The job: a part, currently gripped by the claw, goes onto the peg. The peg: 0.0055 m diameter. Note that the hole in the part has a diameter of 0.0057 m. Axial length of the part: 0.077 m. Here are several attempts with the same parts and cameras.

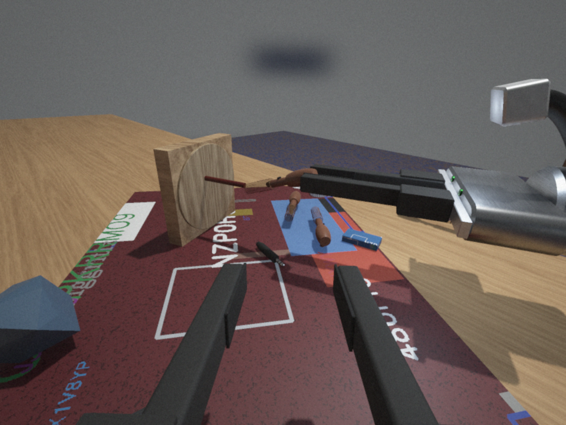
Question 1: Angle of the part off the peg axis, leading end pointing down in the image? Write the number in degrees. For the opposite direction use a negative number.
18

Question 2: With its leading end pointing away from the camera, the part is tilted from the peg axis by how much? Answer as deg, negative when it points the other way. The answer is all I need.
10

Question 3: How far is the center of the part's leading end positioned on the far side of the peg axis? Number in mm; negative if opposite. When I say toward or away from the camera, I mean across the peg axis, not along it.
1.2
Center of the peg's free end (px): (244, 185)
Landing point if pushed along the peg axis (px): (244, 188)
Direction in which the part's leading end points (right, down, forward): [-0.85, 0.11, 0.51]

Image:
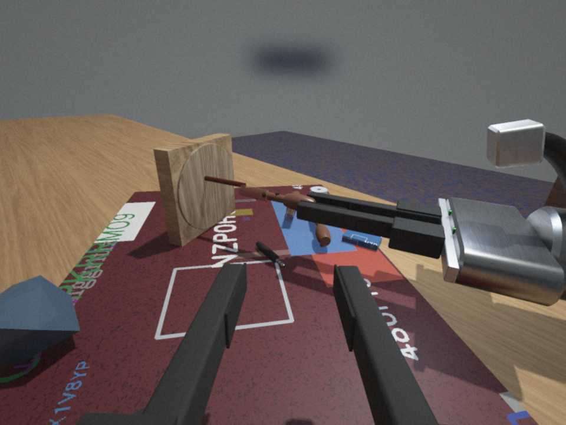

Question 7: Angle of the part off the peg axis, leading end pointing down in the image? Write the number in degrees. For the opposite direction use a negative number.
-1

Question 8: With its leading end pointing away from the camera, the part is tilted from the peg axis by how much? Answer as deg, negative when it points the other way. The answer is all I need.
0

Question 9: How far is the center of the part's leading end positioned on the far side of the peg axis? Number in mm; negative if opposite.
-5.4
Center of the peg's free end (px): (244, 185)
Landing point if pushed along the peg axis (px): (241, 190)
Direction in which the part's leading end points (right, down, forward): [-0.91, -0.21, 0.36]

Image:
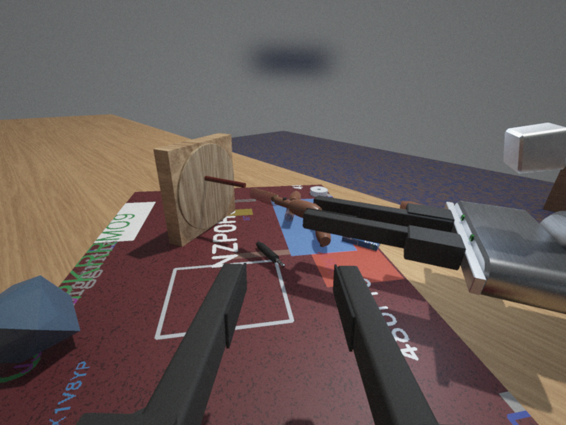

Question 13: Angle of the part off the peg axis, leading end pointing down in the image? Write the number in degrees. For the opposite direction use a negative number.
-5

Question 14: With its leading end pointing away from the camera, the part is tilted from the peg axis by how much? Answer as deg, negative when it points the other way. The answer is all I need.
13

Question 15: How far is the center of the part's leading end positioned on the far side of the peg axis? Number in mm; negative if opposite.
-2.0
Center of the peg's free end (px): (244, 185)
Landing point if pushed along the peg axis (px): (242, 190)
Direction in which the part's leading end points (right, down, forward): [-0.79, -0.27, 0.55]

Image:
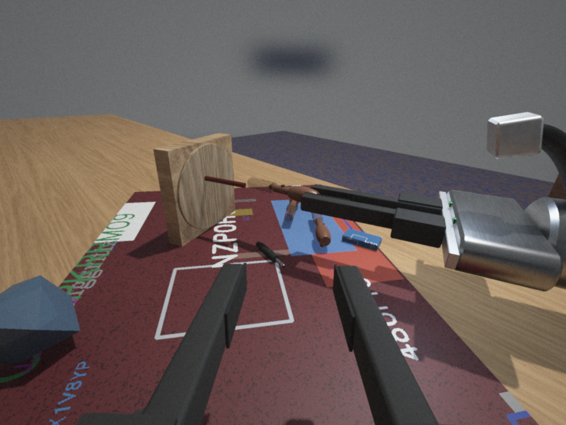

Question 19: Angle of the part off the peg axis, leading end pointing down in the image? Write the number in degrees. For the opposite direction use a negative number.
-3

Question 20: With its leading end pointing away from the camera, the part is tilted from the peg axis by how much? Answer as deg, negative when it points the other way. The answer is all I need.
6

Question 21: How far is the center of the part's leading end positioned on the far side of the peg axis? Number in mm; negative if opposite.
8.6
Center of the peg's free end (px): (244, 185)
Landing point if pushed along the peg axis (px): (249, 182)
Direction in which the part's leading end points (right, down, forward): [-0.86, -0.24, 0.45]

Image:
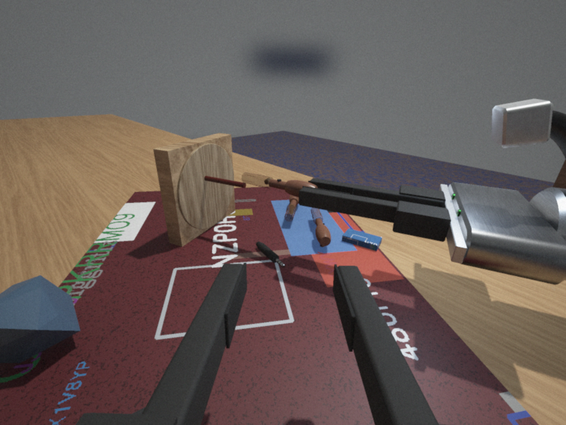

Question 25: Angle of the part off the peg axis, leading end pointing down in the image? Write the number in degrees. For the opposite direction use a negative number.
-2

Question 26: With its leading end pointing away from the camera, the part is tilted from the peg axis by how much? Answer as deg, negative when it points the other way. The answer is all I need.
3

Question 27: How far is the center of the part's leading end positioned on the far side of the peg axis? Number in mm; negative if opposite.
-4.1
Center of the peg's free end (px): (244, 185)
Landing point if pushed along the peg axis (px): (244, 177)
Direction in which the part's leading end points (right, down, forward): [-0.88, -0.22, 0.41]
